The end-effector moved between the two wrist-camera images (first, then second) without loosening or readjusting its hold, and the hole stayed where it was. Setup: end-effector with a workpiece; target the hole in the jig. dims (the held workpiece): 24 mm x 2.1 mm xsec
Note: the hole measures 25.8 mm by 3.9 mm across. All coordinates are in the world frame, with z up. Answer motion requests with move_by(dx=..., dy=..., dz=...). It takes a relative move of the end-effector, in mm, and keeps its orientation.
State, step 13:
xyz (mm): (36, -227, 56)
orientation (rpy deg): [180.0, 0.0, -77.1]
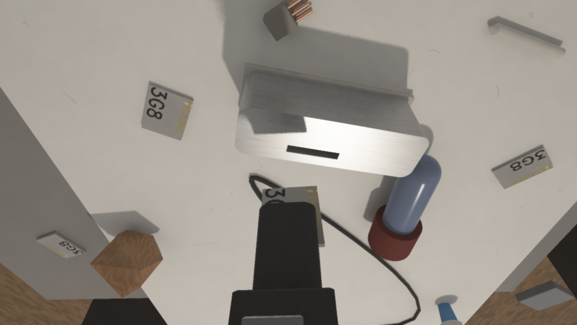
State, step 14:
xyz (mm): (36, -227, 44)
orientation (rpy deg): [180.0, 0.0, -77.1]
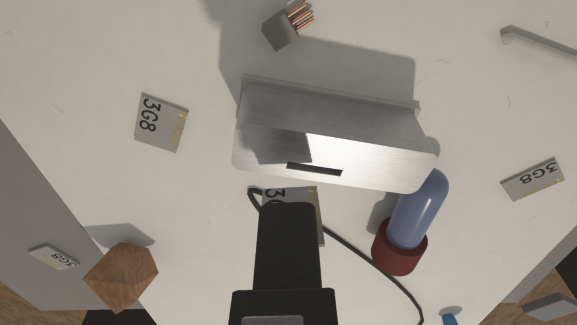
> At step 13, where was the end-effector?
(36, -227, 56)
